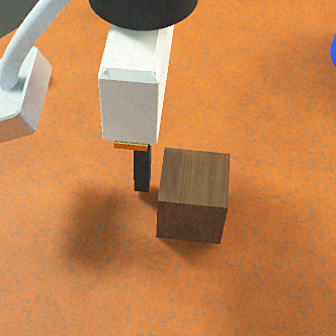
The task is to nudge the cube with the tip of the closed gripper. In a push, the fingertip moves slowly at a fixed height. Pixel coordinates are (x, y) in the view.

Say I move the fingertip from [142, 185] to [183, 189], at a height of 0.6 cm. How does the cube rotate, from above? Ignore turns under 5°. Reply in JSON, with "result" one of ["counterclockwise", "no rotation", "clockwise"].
{"result": "clockwise"}

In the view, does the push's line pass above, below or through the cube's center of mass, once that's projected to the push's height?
Above it

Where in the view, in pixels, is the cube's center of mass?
[192, 196]
